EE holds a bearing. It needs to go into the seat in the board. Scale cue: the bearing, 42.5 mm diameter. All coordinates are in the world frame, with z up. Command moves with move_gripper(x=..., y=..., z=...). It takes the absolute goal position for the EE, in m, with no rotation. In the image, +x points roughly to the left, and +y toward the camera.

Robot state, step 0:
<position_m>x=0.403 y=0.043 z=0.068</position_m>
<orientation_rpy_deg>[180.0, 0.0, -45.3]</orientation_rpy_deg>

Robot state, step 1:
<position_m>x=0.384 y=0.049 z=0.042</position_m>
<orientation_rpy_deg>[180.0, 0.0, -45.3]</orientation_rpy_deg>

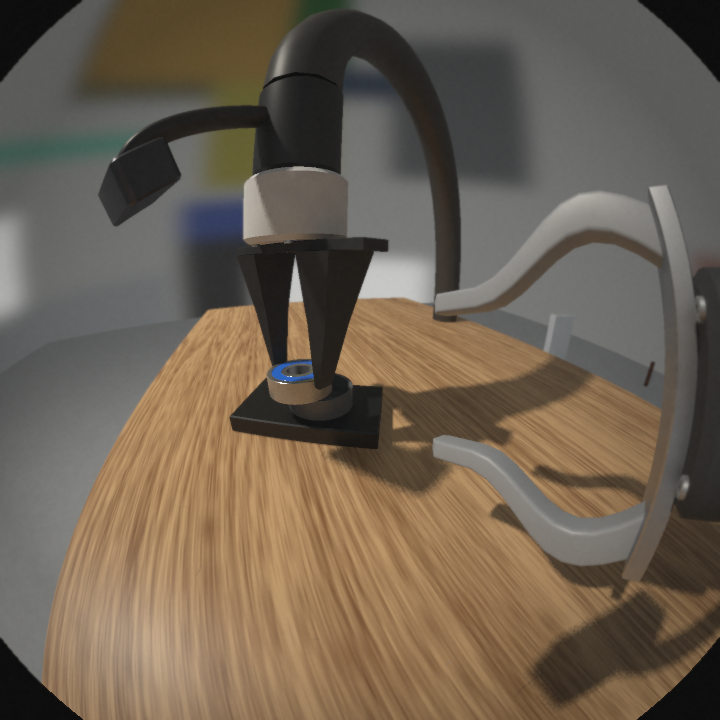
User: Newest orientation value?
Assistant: [180.0, 0.0, -45.3]
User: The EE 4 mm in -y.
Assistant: move_gripper(x=0.384, y=0.045, z=0.042)
